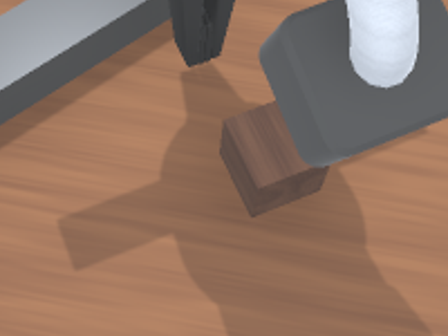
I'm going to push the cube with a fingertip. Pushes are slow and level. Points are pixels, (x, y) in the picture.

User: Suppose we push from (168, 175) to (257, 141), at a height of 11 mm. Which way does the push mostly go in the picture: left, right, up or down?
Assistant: right

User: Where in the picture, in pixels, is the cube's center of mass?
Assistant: (273, 156)

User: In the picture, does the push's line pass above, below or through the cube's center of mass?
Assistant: Above it

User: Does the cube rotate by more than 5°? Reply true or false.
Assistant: true
